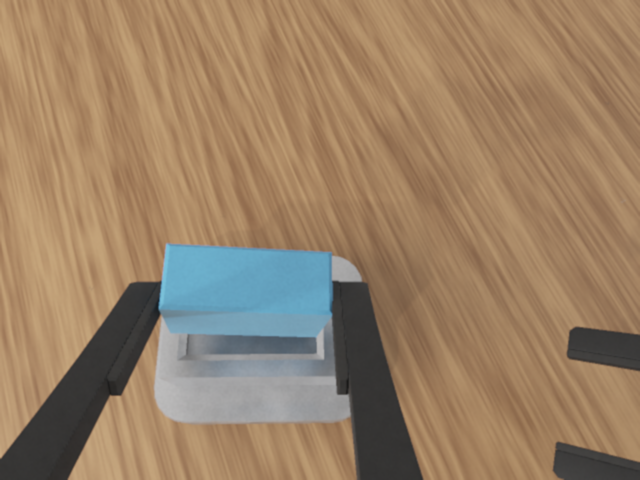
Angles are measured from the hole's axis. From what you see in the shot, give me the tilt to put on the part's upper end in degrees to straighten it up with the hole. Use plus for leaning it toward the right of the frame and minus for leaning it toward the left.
-8°

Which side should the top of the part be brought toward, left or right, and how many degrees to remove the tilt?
Left, 8°

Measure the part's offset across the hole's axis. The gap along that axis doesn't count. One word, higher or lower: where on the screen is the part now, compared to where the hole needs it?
higher

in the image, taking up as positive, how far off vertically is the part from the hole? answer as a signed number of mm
+1 mm
